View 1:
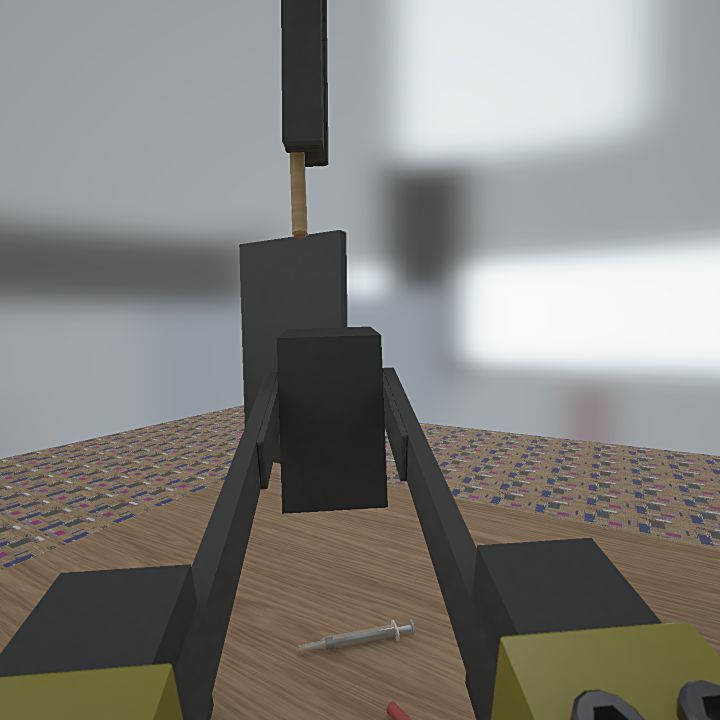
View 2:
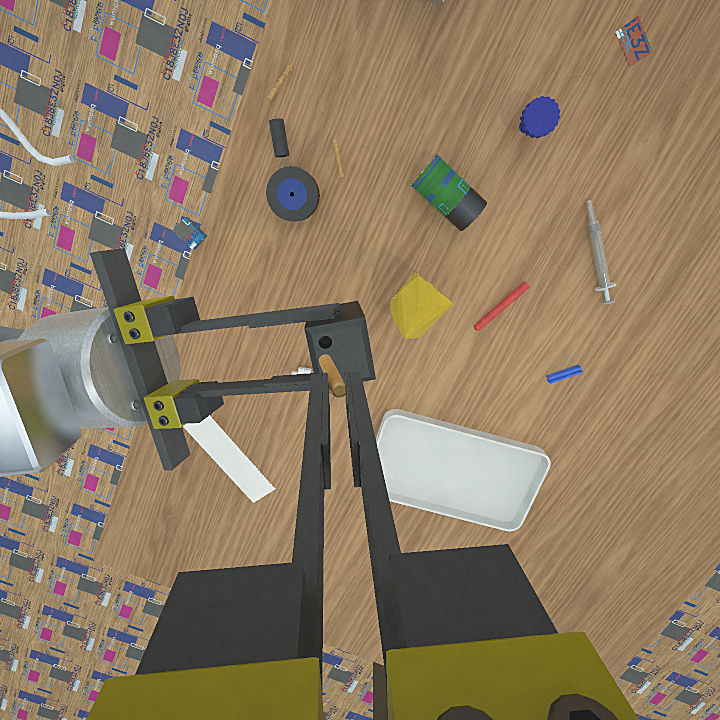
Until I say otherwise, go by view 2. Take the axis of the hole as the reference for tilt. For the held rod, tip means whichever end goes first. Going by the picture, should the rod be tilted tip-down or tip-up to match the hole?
tip-up

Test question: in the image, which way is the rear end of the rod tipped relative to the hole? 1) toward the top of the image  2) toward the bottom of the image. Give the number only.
1

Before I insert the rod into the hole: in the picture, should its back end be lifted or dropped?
Dropped

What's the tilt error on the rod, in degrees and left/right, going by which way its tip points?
7° left

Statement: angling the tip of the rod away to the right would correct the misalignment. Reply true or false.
true
